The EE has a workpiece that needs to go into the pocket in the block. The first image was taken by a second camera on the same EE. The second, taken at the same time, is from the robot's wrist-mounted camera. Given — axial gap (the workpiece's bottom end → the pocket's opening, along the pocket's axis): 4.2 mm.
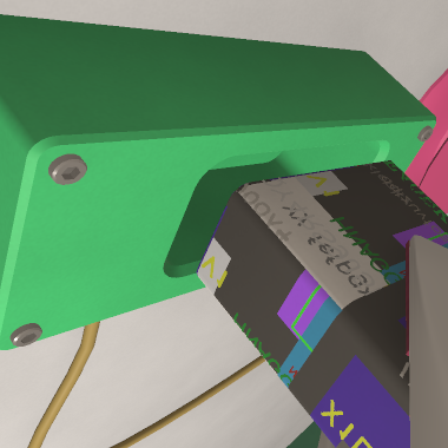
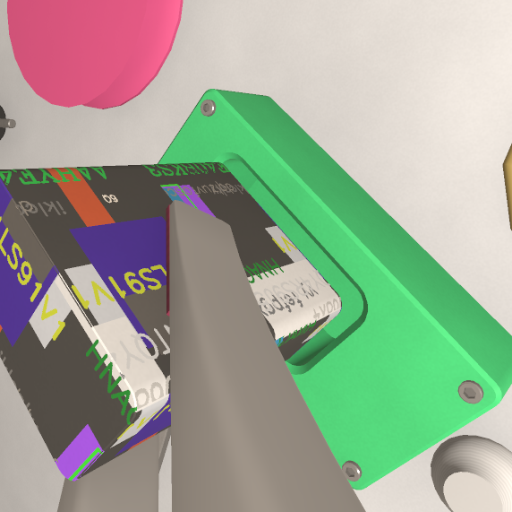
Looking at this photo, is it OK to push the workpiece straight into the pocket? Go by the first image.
Yes. It's lined up and straight, so guide it straight in.
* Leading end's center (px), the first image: [304, 212]
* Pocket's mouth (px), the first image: [290, 203]
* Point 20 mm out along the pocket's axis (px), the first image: [339, 257]
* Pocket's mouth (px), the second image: [259, 260]
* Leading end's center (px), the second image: [248, 258]
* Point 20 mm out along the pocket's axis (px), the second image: [220, 271]
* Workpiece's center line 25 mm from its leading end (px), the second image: [196, 272]
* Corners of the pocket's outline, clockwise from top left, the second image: [228, 150], [369, 307], [291, 375], [173, 223]
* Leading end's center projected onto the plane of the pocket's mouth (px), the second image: [255, 256]
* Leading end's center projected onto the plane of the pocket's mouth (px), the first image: [294, 202]
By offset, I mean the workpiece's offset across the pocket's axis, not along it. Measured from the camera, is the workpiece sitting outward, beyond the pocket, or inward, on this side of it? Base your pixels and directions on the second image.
Outward
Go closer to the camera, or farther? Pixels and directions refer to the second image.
Closer.
